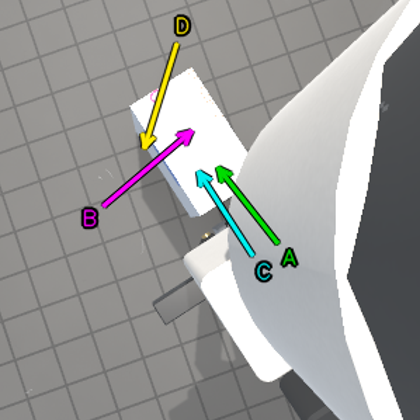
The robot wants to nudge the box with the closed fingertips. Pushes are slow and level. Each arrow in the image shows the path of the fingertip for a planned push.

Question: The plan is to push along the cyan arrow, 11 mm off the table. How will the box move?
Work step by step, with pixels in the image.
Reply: The push goes from (252, 254) to (199, 172).
In the image, it goes mostly up.
The center of mass is at (191, 151). Projected to the push's height, it's at (188, 156).
The push's line passes through the center of mass.
Pushing up, through the center of mass, slides it with almost no turn.
Answer: It slides along with almost no turn.
